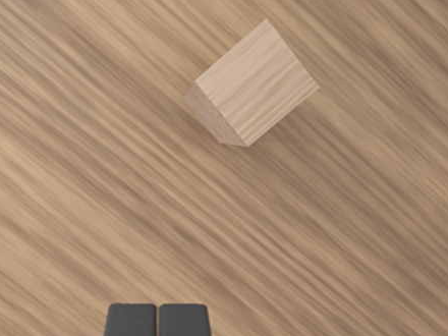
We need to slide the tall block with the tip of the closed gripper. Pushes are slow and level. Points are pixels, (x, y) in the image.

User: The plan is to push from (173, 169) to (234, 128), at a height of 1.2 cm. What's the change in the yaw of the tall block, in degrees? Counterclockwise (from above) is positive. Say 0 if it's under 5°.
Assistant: 37
